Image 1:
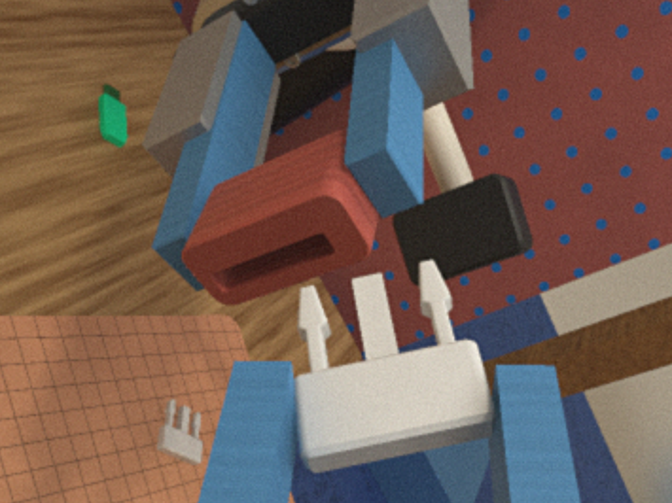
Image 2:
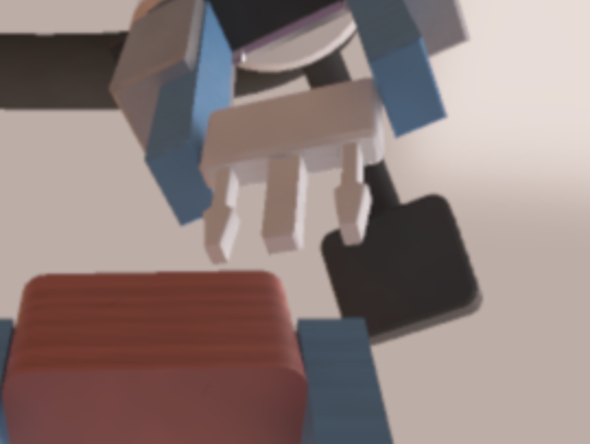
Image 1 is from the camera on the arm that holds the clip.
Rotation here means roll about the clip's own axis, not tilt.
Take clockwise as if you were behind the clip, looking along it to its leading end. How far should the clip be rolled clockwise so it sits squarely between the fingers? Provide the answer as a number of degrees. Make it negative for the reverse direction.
6.7
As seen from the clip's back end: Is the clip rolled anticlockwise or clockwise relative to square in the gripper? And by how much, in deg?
6.7° anticlockwise
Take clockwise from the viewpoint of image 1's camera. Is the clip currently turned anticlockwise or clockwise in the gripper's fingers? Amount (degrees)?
6.7° anticlockwise
